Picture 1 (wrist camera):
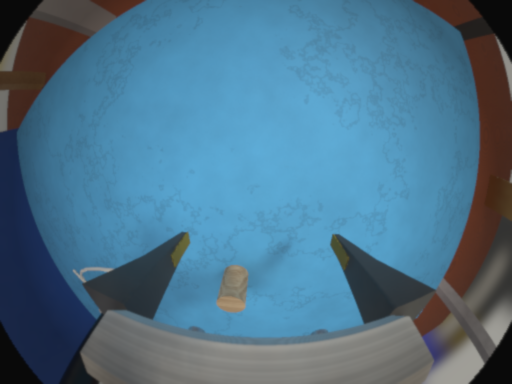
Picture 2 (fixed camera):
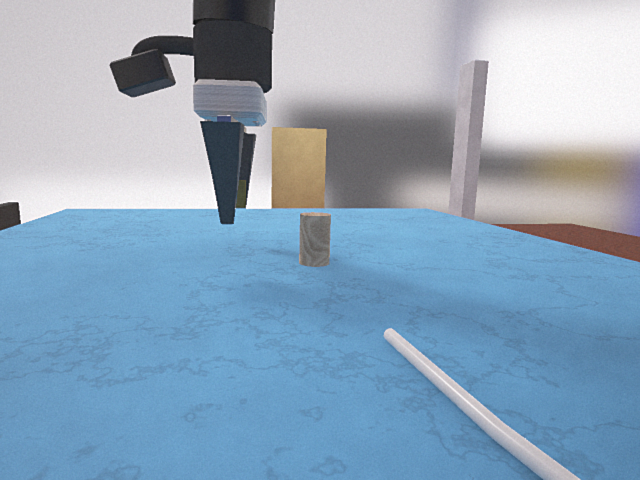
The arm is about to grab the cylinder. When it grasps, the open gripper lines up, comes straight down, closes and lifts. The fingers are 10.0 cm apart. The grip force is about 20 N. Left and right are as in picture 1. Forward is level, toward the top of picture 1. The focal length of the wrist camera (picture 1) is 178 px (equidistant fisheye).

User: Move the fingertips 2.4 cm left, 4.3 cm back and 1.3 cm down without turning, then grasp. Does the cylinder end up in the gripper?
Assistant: No

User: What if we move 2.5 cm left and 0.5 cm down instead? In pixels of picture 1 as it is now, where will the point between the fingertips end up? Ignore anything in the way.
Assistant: (225, 236)

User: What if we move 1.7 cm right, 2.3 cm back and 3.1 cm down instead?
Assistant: (279, 242)

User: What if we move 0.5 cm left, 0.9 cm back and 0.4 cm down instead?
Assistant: (252, 247)
